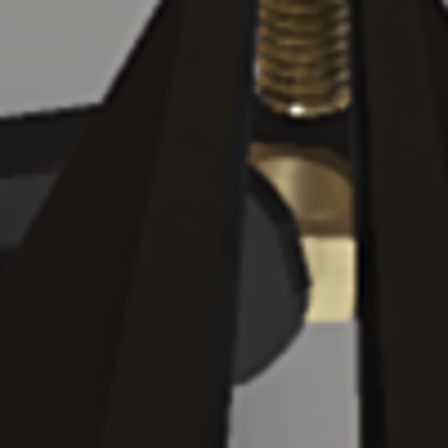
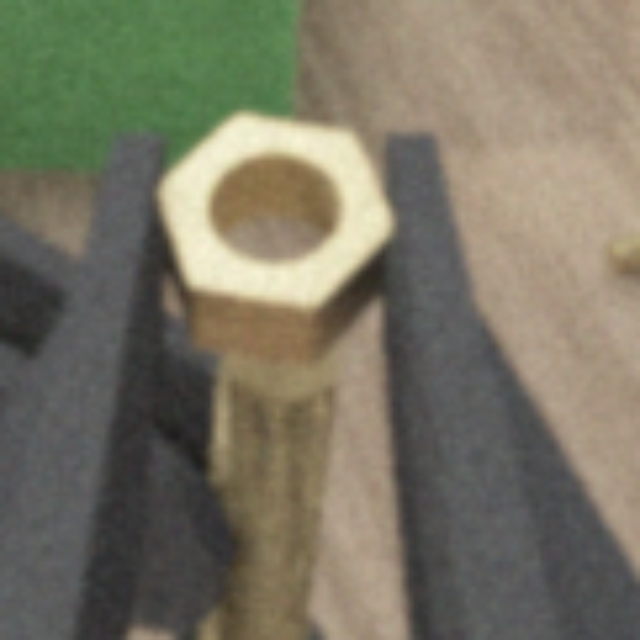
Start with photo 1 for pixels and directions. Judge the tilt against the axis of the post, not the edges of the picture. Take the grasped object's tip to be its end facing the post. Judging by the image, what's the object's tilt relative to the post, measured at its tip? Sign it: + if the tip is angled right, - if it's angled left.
11°
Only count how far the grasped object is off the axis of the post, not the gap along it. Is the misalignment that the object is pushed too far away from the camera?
No
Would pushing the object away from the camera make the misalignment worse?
No
